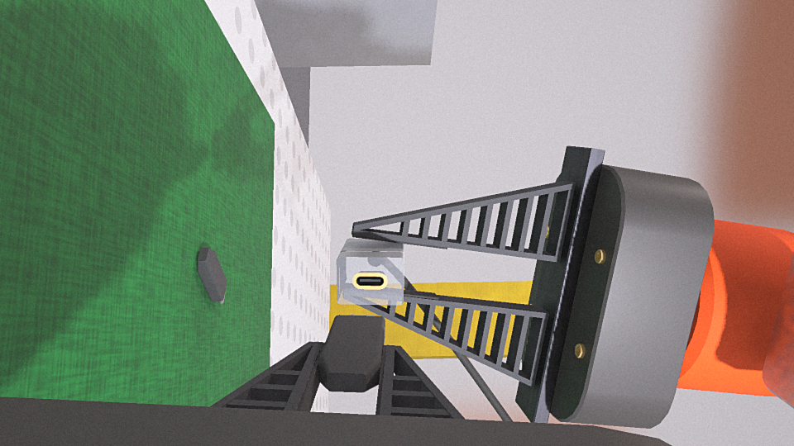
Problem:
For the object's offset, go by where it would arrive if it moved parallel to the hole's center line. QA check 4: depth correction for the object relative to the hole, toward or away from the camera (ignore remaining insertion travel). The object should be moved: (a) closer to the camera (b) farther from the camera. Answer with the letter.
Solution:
a
